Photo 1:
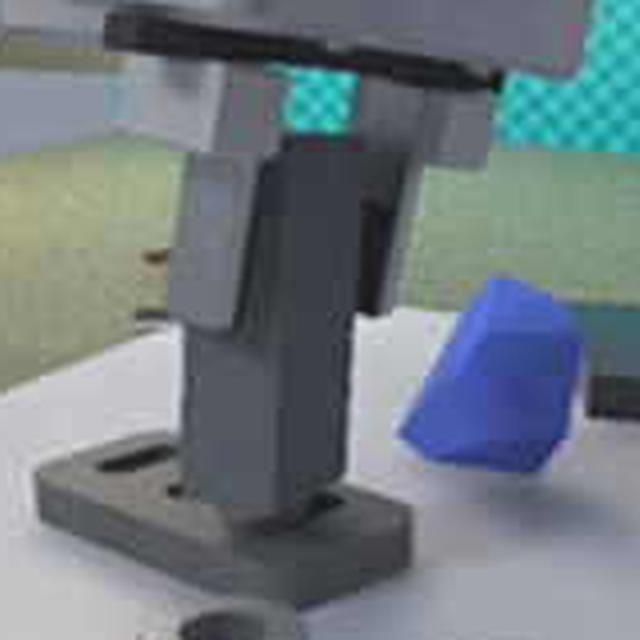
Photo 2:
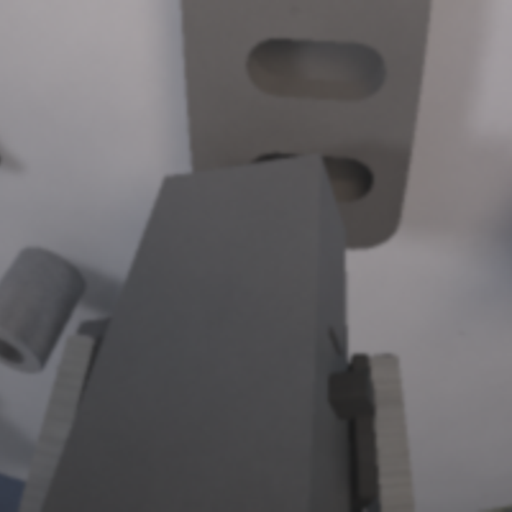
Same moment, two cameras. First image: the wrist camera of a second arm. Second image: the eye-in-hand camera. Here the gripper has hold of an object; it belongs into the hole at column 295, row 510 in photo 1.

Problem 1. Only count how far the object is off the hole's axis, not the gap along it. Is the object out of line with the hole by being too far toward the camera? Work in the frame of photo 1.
Yes

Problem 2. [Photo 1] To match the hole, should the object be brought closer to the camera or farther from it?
Farther

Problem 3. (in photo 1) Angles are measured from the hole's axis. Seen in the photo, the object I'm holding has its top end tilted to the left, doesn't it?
No

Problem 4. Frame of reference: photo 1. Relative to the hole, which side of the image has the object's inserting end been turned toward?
Left

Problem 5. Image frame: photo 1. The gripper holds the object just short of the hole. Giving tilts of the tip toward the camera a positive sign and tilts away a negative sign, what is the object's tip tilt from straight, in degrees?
+2°

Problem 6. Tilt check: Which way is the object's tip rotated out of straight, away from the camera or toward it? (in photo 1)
The tip is rotated 2° toward the camera.

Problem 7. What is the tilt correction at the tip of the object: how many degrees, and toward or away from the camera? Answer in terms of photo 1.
2° away from the camera

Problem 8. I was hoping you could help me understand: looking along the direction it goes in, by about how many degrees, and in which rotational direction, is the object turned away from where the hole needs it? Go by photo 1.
16° counterclockwise

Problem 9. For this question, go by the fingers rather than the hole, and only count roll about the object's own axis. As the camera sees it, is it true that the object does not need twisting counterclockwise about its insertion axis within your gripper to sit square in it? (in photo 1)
Yes

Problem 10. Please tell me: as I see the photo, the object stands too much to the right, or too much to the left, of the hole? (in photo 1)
Too much to the left
